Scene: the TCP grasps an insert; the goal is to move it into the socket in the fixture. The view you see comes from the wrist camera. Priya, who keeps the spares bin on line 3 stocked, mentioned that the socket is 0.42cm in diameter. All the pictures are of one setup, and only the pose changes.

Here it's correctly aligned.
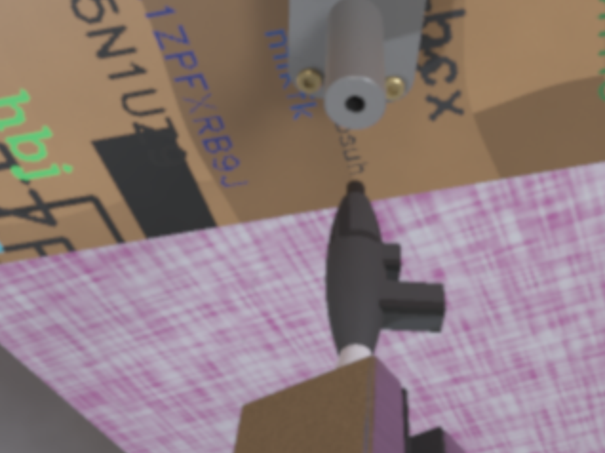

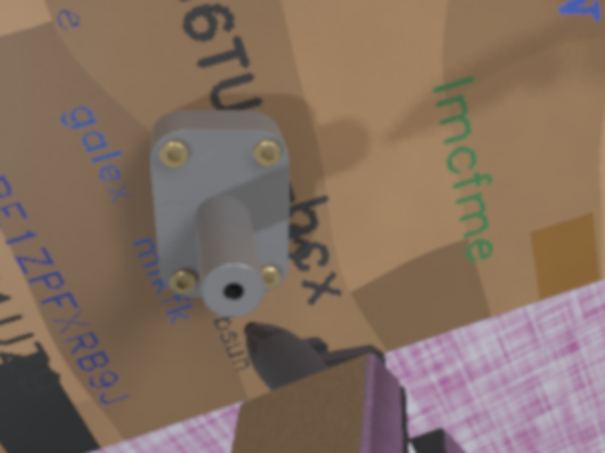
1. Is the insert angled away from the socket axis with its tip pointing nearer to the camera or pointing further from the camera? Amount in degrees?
15.0° further

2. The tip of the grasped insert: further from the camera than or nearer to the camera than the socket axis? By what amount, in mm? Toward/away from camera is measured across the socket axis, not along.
2.6 mm further

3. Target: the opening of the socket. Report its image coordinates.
(233, 291)

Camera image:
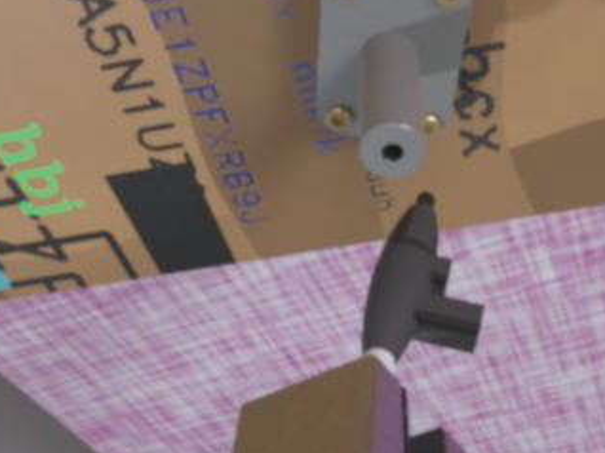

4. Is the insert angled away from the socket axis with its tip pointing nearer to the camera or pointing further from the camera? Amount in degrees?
2.7° further

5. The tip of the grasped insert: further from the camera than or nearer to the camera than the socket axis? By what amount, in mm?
3.9 mm further

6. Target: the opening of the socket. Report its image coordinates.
(392, 152)

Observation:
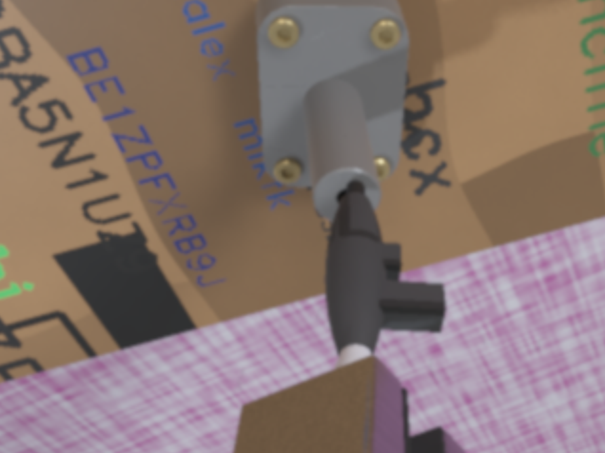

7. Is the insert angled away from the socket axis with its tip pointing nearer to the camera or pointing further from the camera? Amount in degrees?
2.6° nearer

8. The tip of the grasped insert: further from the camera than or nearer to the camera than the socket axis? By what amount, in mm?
3.1 mm nearer

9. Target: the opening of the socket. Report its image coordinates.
(347, 197)

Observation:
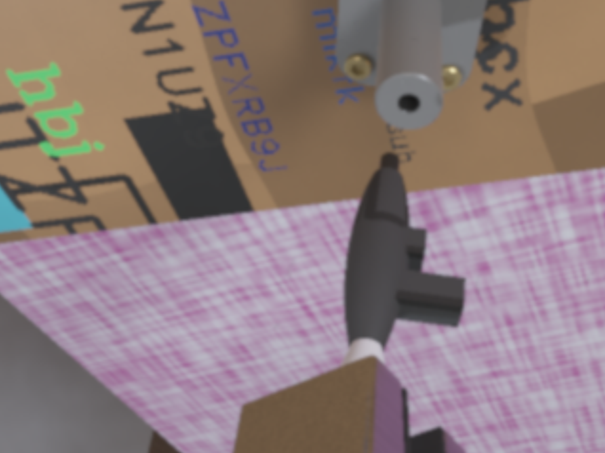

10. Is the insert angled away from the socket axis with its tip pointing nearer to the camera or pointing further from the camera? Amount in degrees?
3.9° nearer

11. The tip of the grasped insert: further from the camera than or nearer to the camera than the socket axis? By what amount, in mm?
2.0 mm further

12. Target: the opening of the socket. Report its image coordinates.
(409, 103)

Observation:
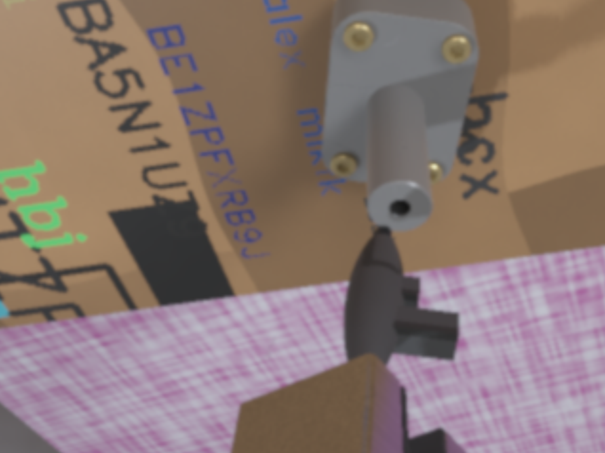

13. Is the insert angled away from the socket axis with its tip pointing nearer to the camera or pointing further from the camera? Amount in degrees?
10.7° further

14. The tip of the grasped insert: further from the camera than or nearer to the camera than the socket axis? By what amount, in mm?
2.6 mm further

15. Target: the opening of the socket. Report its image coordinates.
(400, 208)

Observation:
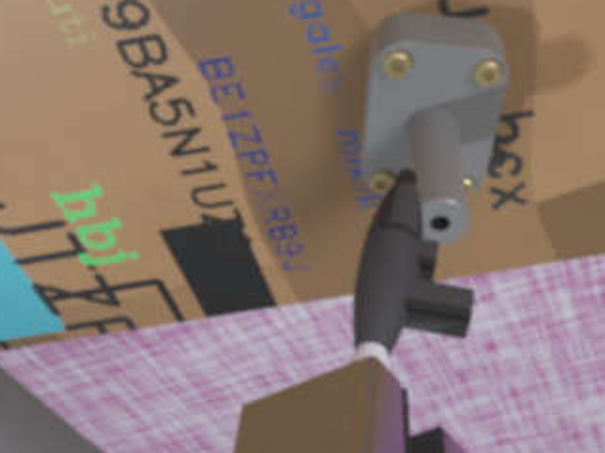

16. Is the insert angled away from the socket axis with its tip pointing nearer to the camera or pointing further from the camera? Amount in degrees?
2.4° nearer

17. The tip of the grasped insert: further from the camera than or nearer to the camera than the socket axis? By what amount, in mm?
23.0 mm nearer

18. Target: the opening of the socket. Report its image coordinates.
(440, 223)

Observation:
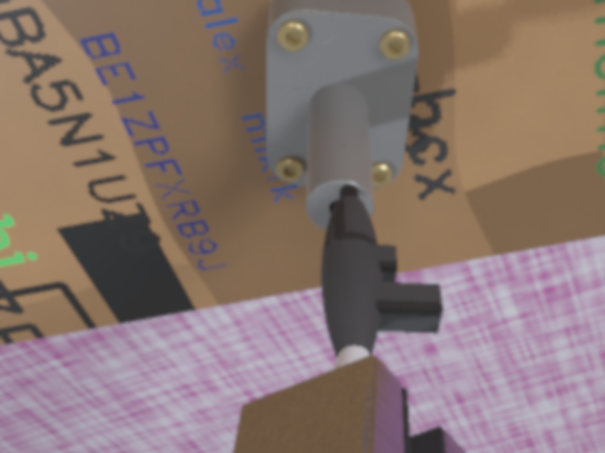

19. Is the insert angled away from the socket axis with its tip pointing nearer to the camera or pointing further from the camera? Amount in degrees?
0.1° further

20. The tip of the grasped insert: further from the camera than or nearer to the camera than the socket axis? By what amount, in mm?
4.7 mm nearer

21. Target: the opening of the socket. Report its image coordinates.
(340, 208)
